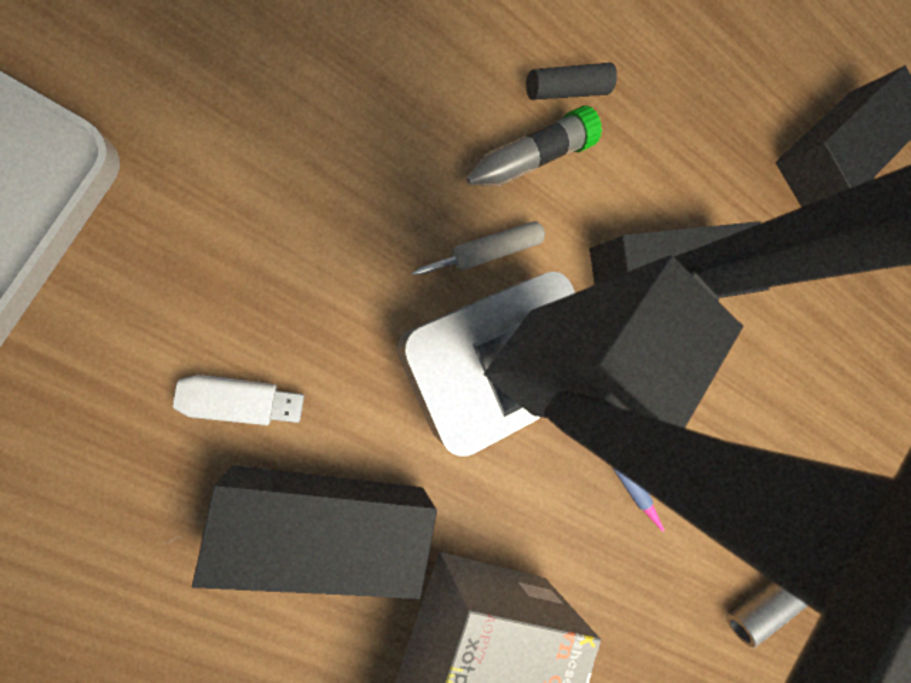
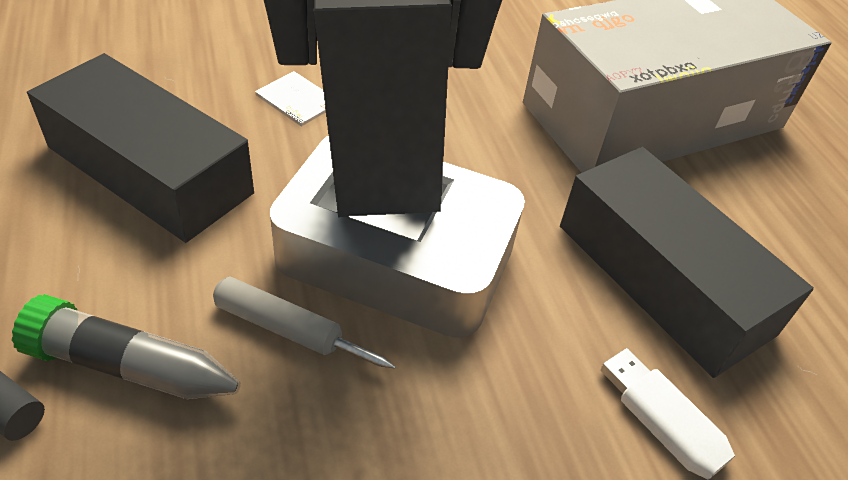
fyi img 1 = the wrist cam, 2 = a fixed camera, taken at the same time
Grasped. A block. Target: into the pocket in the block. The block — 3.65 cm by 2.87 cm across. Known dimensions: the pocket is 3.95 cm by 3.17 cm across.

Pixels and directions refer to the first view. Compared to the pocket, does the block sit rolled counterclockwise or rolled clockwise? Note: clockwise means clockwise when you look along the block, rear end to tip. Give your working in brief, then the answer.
Across its tip, its midline runs from x=507, y=342 to x=553, y=382
Matched to the pocket, that would run from x=517, y=333 to x=543, y=391
So it's rolled about 26° counterclockwise
Final answer: Counterclockwise
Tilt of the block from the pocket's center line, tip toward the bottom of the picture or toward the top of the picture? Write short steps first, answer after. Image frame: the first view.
Tip at x=530, y=362
50 mm back along its center line: x=596, y=354
If it were straight, that would be at x=596, y=368
The difference has a component of 14.3 px toward the top of the picture
At about 3.05 px/mm, that's 14.3 / 3.05 = 4.7 mm
Its rear end leans asin(4.7 / 50) = 5° that way, so its tip points toward the bottom of the picture
Final answer: Down
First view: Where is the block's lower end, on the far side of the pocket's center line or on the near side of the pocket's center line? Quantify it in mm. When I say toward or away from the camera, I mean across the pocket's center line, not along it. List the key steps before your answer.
The first view: tip at x=530, y=362, pocket at x=530, y=361
The second view: tip at x=387, y=185, pocket at x=384, y=191
Let g be the gap along the axis, d the offset away from the first view's camera, and s the offset downward in the first view
s ≈ 0.6 mm
In the first view it looks 0.4 mm out along the axis: 0.43 g + 0.9 d = 0.4
In the second view it looks 2.0 mm out along the axis: 0.72 g + 0.53 d + 0.45 s = 2.0
Solving: g = 3.2 mm, d = -1.1 mm
Final answer: 1.1 mm to the near side
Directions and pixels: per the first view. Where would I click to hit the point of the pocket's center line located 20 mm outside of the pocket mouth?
x=551, y=362
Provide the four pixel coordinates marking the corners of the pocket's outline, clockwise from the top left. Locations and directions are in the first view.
x=478, y=346, x=553, y=311, x=578, y=374, x=505, y=412
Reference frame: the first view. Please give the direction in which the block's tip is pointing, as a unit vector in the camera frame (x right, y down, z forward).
[-0.26, 0.10, 0.96]
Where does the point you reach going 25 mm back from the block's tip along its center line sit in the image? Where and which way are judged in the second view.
x=385, y=135
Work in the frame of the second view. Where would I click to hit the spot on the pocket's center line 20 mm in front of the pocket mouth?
x=386, y=150
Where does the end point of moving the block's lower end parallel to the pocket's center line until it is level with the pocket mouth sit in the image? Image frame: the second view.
x=387, y=192
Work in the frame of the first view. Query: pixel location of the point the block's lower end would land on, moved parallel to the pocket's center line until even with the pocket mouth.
x=527, y=362
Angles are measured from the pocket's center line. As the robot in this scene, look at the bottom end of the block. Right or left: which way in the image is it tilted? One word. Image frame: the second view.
right
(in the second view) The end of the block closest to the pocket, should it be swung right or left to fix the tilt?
It should be swung left.
